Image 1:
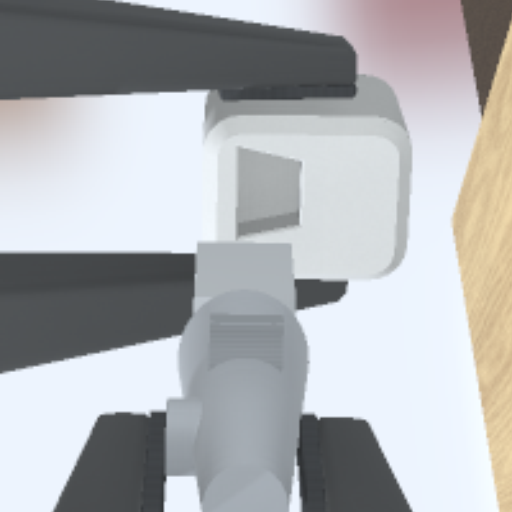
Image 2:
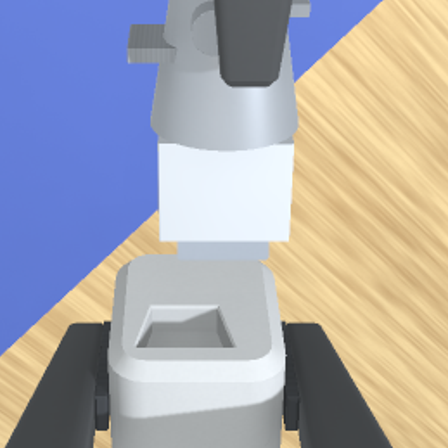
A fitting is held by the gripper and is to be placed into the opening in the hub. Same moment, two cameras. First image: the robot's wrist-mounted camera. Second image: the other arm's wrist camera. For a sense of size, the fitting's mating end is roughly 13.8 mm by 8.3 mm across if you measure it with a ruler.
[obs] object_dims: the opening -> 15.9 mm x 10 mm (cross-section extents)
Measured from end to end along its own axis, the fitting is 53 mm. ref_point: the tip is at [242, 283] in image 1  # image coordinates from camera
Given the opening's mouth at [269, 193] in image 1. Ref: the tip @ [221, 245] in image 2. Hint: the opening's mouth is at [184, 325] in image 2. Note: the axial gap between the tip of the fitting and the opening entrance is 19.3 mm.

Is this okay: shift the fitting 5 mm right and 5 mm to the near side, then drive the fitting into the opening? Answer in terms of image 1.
Yes. It's already straight, so go ahead.
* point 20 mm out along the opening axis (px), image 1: [273, 251]
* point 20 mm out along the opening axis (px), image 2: [184, 224]
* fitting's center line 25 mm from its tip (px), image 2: [224, 100]
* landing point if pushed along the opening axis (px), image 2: [219, 343]
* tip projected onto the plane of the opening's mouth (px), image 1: [241, 225]
